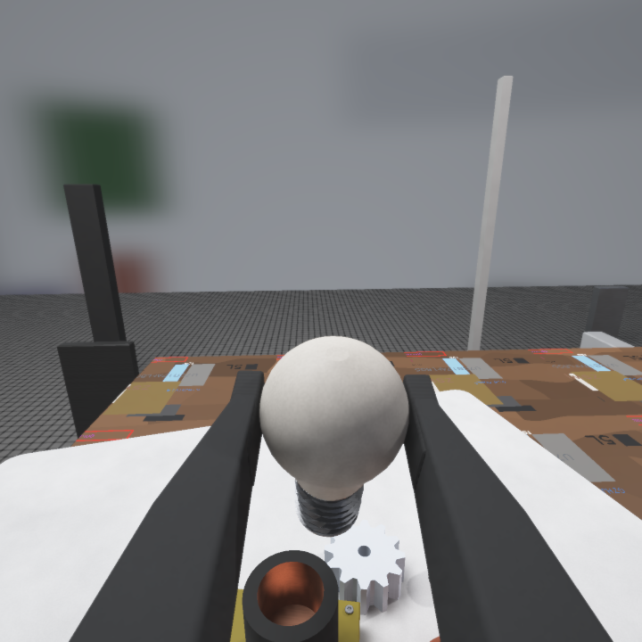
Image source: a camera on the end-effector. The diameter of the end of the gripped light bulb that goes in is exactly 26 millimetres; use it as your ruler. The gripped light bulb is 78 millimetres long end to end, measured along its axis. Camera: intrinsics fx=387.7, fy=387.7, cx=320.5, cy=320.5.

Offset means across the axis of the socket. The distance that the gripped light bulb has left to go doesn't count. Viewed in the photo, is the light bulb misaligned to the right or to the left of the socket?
Right

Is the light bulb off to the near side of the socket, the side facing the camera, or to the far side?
far

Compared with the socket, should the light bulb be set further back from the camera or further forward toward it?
Further forward

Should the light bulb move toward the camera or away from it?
toward

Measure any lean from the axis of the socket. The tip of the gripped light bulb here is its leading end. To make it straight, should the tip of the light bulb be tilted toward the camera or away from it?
The tip should be tilted 18° toward the camera.
